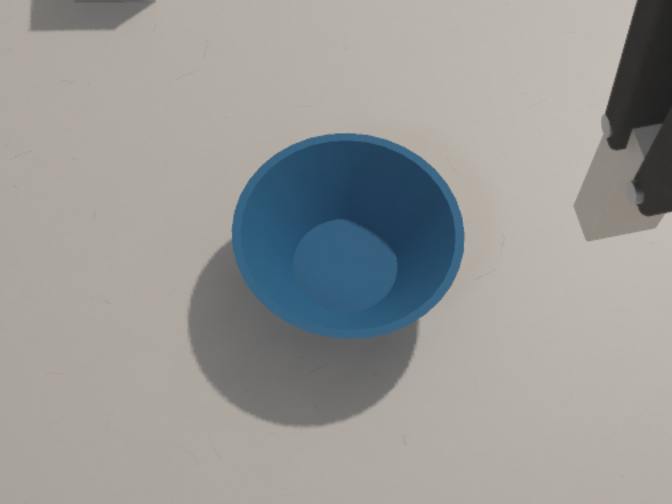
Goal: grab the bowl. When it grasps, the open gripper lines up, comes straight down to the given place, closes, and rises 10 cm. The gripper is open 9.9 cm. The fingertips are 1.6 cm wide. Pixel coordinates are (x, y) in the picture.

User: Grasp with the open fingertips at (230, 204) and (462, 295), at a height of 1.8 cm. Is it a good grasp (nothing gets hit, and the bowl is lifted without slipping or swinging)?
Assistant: Yes
